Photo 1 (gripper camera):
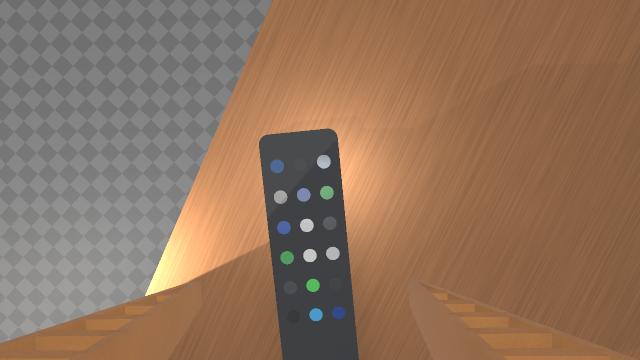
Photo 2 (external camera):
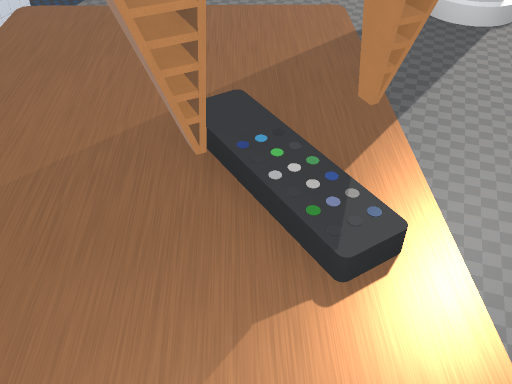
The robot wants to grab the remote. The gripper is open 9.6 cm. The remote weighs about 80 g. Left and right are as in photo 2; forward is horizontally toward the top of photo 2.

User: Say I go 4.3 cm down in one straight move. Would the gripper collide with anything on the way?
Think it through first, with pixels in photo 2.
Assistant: Path of the gripper's tip: [288, 121] to [284, 186]
Height above the table: 3.8 cm to -0.5 cm
After 3.8 cm, a finger hits the table at [210, 212].
Answer: Yes
